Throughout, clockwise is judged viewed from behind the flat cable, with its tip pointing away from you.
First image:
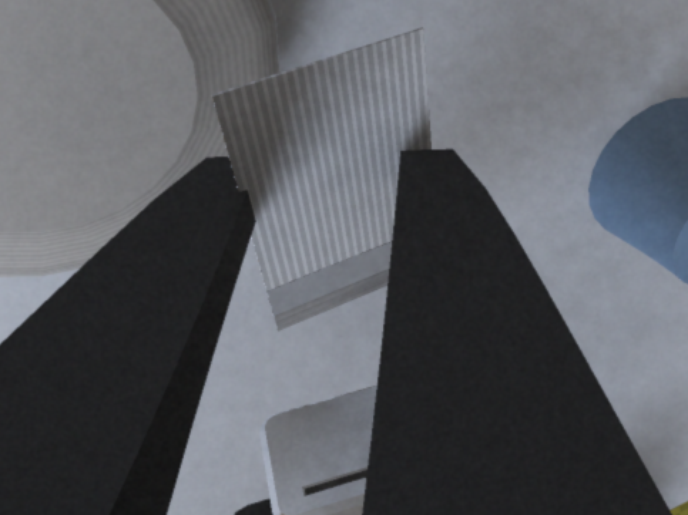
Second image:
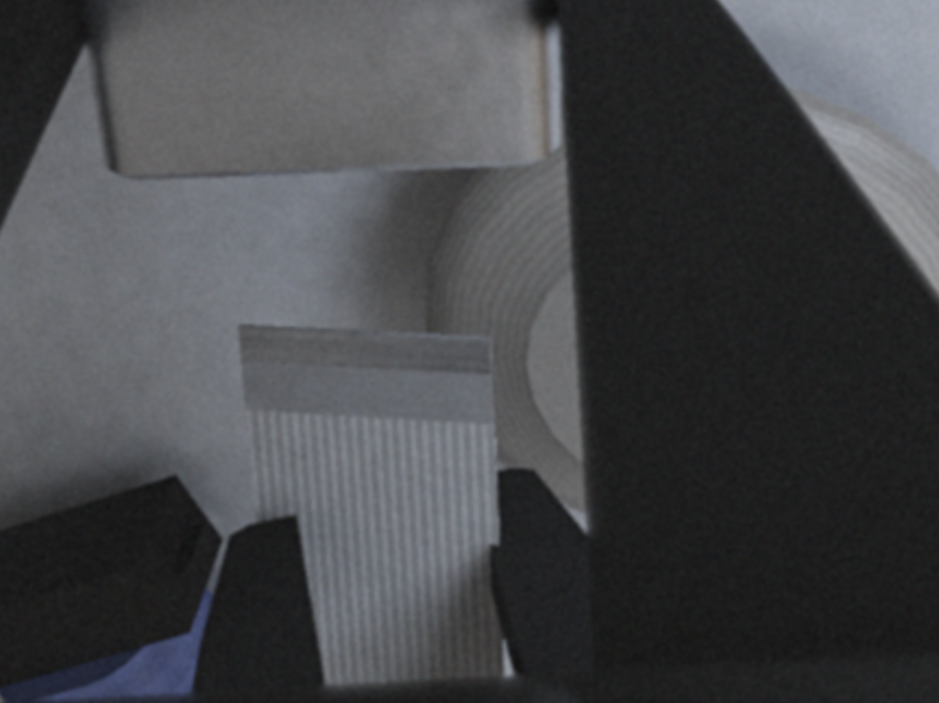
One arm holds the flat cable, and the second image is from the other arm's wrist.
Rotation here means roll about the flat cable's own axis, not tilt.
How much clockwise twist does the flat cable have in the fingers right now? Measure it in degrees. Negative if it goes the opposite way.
-26
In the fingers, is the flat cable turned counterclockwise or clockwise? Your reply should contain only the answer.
Counterclockwise
